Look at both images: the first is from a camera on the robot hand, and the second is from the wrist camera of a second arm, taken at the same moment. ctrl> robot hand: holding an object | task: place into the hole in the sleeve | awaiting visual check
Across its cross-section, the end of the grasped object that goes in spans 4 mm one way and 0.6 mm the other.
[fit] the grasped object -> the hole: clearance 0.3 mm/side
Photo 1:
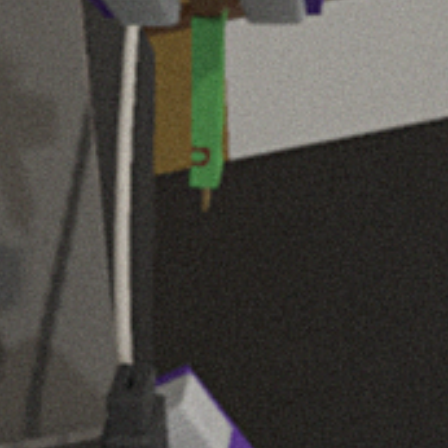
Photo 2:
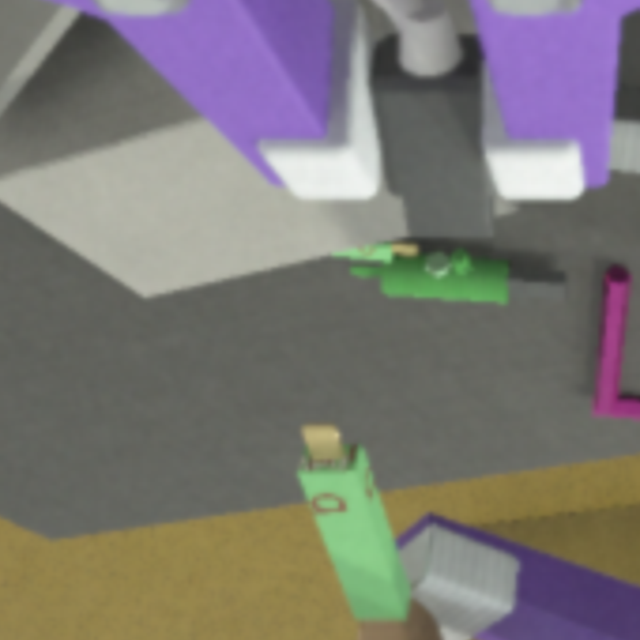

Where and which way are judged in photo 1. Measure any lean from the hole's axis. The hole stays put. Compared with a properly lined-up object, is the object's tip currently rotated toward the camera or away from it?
The tip is rotated 6° away from the camera.
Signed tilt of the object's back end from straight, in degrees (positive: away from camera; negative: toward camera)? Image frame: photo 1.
-6°
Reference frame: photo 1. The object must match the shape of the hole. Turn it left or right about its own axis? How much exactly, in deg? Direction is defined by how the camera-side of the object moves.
2° left
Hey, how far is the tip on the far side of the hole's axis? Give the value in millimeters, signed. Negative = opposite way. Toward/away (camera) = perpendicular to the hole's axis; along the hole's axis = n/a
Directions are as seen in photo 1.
14.6
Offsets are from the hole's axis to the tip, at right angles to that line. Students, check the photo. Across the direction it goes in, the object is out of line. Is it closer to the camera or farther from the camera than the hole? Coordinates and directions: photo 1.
Farther
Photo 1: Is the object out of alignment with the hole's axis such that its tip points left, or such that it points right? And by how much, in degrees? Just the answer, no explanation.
3° left
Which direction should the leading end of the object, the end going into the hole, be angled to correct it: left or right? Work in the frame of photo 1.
right
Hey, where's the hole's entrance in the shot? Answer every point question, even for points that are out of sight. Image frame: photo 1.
(130, 380)
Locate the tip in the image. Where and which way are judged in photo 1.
(206, 204)
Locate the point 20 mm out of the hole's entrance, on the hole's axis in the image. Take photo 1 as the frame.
(120, 281)
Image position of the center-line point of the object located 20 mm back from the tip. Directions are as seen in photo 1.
(208, 106)
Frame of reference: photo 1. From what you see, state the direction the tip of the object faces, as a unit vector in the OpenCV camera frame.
[-0.09, 0.88, 0.47]
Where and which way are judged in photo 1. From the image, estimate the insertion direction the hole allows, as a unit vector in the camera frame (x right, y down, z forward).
[-0.02, 0.92, 0.39]
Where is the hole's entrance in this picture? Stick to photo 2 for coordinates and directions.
(452, 220)
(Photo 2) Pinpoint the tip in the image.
(317, 425)
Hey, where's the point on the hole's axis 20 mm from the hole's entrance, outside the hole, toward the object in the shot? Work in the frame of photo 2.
(467, 333)
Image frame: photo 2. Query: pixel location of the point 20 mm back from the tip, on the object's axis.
(354, 526)
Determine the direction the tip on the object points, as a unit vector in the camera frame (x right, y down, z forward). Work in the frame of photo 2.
[-0.09, -0.74, -0.67]
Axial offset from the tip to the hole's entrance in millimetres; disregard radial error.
24.3 mm
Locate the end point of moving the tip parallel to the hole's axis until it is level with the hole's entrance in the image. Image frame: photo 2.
(282, 292)
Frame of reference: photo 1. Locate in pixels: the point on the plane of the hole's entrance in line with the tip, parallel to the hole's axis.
(212, 317)
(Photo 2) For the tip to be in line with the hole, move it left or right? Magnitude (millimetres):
20.0 mm right
